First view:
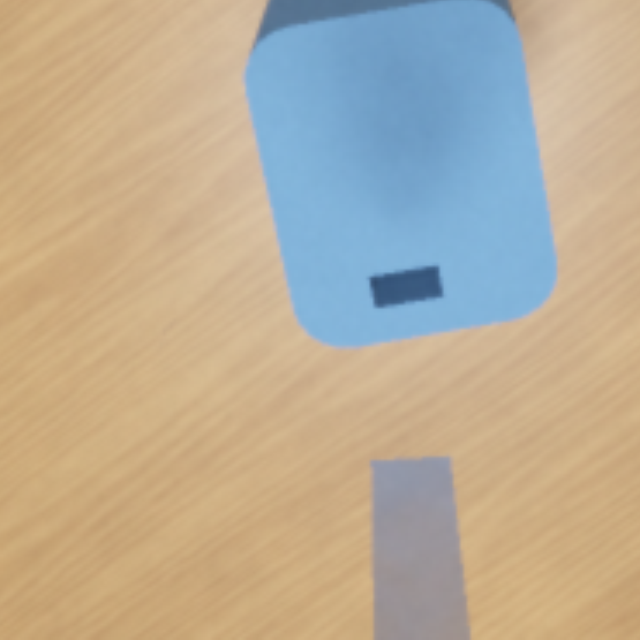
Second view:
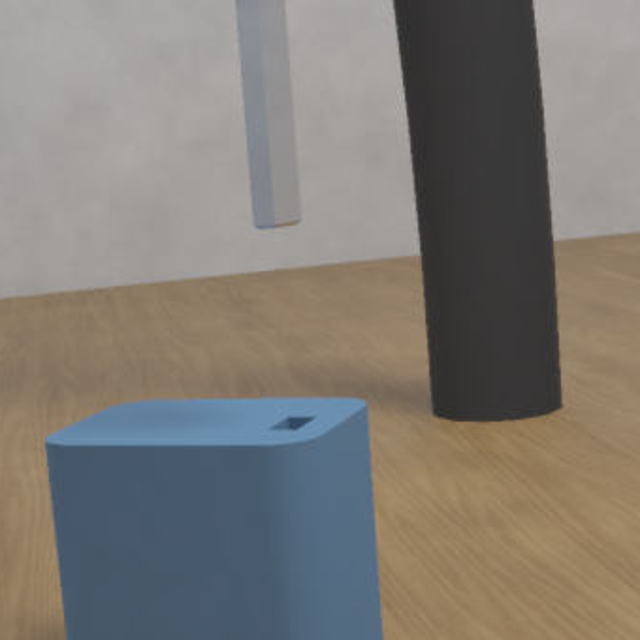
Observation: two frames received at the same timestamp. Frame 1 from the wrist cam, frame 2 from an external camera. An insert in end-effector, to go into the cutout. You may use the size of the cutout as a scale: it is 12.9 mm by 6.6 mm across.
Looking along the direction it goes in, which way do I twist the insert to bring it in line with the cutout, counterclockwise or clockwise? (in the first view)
Twist it 9° counterclockwise.
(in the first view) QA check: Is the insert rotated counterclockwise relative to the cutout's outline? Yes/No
No
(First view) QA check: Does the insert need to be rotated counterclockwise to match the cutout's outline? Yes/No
Yes
